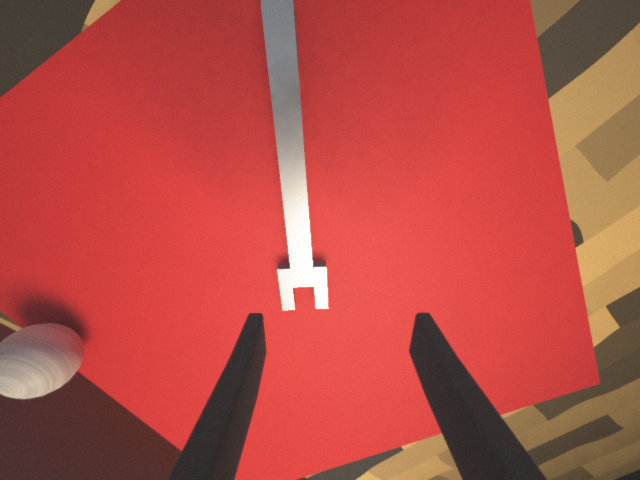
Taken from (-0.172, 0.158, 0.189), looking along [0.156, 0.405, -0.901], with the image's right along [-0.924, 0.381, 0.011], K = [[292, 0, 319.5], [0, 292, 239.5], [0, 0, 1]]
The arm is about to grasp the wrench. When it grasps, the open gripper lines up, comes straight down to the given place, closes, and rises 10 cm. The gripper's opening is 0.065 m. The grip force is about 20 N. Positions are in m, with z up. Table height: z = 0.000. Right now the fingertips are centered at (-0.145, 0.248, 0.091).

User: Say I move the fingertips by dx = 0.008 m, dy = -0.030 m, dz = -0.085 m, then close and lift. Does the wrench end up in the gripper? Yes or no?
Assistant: Yes

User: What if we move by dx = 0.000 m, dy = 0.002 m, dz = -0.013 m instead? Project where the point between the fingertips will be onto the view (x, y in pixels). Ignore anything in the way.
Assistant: (338, 317)

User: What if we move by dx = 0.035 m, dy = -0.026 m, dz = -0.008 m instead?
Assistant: (244, 304)

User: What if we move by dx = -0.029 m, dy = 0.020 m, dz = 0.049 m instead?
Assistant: (463, 471)

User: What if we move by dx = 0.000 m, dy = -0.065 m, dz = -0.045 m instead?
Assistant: (285, 174)

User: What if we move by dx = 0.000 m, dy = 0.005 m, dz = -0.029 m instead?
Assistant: (338, 301)

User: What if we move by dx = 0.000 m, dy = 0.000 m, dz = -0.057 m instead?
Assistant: (332, 267)

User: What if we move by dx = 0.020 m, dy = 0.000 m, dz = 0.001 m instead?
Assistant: (296, 349)

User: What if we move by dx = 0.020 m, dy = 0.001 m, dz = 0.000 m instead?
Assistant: (298, 348)
